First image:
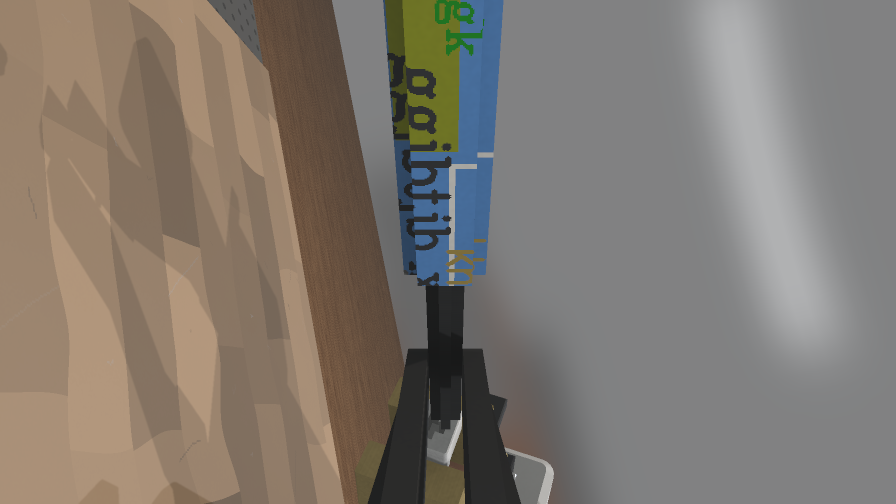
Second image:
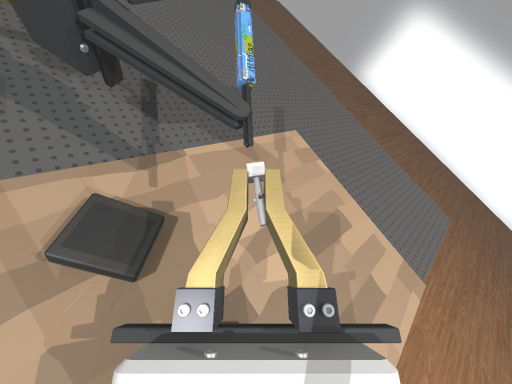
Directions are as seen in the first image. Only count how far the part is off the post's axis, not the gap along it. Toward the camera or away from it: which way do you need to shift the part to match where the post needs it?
Toward
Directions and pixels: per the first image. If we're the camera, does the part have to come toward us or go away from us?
toward us
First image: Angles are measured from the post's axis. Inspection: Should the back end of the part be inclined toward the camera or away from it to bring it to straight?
The back end should be inclined 5° toward the camera.
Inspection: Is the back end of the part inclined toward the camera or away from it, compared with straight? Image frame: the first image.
The back end is inclined 5° away from the camera.
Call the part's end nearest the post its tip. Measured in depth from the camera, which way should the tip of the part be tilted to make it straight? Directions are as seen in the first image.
Away from the camera
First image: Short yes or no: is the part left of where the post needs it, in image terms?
Yes
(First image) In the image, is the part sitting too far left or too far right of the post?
Left
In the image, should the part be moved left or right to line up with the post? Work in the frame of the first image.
Right
